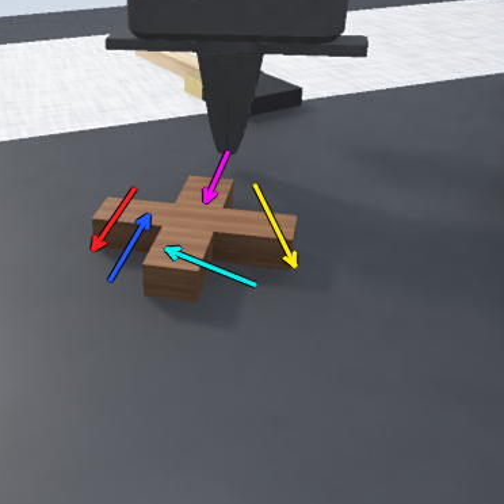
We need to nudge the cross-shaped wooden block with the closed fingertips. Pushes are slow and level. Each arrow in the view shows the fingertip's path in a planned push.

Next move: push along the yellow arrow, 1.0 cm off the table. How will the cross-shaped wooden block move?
It slides, and turns clockwise by about 35° (seen from above).
